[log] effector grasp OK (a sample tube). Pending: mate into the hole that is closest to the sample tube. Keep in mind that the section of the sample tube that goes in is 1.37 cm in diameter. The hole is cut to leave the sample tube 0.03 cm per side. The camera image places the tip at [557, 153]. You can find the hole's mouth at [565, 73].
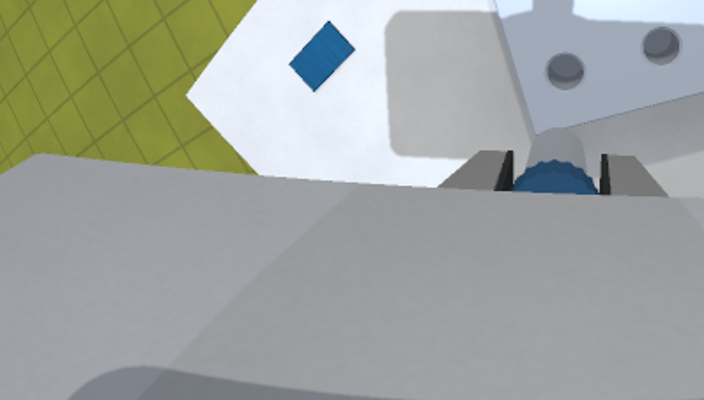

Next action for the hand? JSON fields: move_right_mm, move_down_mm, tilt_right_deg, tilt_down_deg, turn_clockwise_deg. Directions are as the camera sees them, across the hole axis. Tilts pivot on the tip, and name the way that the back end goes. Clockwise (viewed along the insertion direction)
{"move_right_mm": 0.0, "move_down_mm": -0.2, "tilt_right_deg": -1, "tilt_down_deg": 8, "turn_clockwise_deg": 0}
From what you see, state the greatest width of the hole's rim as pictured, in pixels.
37 px
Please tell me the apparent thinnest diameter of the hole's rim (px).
35 px
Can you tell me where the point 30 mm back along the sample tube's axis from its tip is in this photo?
[555, 184]
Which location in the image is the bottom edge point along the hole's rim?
[565, 90]
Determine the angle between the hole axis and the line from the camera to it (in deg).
13 degrees
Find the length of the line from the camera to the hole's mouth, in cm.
24.4 cm
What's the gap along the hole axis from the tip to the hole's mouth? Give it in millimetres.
Hard to tell from nearly end-on: probably 80 to 105 mm. A look from the side would settle it.
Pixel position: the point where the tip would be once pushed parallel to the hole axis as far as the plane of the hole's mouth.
[565, 73]
